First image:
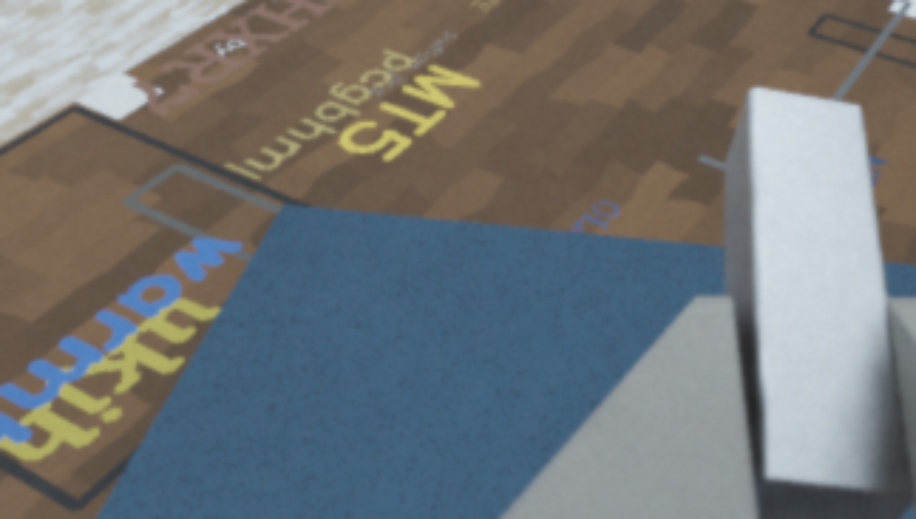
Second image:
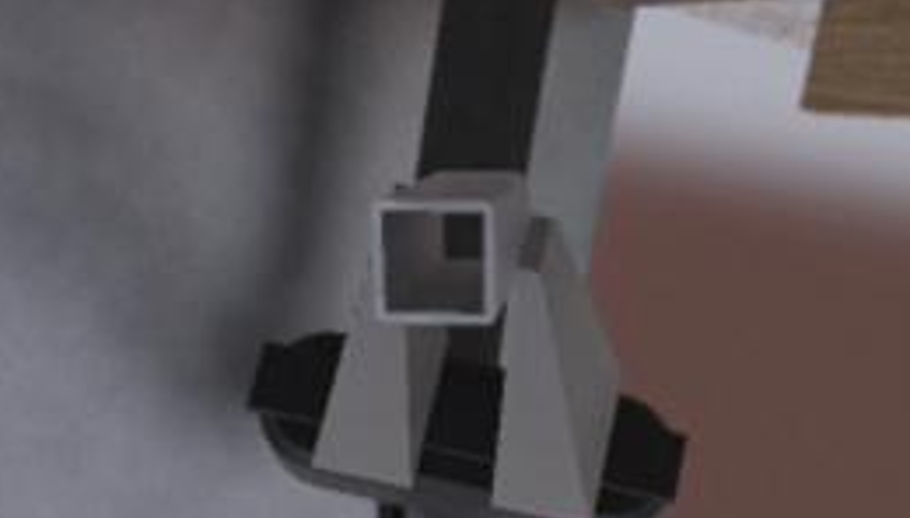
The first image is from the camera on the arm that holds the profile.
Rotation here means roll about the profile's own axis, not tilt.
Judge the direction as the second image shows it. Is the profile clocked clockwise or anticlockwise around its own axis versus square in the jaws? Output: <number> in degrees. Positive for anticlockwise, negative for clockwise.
+12
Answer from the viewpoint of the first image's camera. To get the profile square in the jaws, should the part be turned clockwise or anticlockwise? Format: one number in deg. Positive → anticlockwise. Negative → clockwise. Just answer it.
+12
